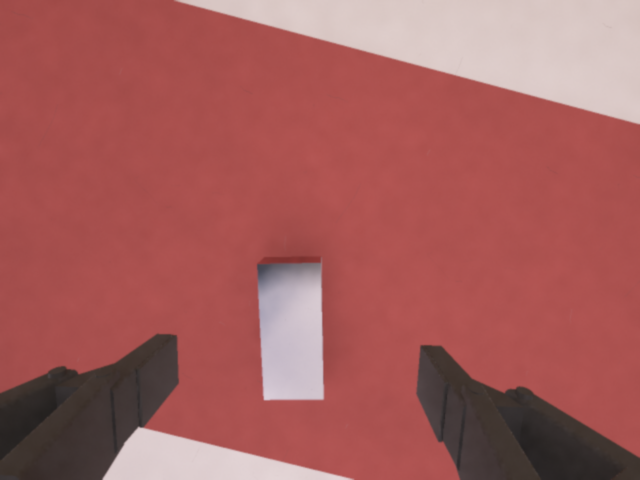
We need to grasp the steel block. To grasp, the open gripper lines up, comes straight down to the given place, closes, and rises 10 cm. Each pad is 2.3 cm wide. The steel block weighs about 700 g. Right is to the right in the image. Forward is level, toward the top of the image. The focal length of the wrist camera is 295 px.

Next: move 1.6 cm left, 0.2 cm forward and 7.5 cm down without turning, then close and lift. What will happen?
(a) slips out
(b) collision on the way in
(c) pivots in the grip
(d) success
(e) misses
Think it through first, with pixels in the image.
Open fingertips: [208, 297] and [360, 303]
Their height above the table: 1.5 cm
Way in: clear.
The fingers overlap it by 0.8 cm from their tips.
Width at the pads: 4.3 cm
Once gripped, the pads press on it about 5° from head-on.
Weight: about 700 g
Center of mass: [293, 326], 2.0 cm horizontally from the middle of where it's gripped
The pads can hold that.
Answer: d

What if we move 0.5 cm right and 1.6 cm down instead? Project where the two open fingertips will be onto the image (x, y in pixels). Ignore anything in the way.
[203, 342] and [417, 351]

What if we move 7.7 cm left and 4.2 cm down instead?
[84, 319] and [263, 326]

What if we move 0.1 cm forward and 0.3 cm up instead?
[174, 360] and [420, 371]

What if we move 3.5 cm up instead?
[124, 417] and [452, 433]
